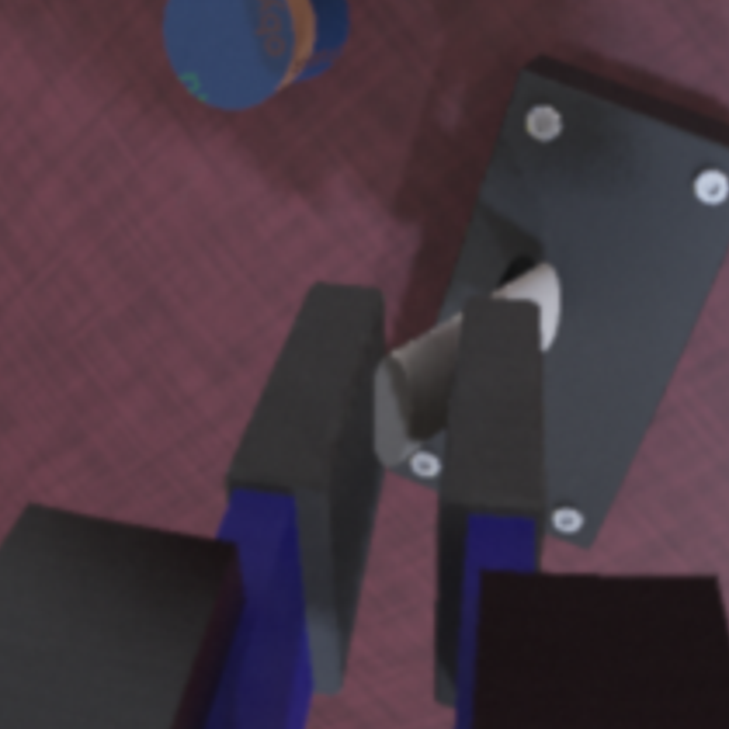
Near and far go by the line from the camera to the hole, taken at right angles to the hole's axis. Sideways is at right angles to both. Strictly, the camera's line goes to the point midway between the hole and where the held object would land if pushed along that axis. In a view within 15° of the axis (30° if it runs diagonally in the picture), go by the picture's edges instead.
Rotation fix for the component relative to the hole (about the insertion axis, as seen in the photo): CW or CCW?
CW
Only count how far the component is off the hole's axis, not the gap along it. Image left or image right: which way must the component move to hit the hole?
Image left
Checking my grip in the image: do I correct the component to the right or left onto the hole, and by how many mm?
Left, 4.3 mm
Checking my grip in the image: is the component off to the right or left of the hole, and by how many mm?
Right, 4.3 mm
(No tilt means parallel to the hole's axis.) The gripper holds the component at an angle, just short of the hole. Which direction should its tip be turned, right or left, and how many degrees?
Left, 14 degrees
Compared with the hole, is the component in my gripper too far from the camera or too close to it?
It's too close to the camera.
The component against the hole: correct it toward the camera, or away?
away
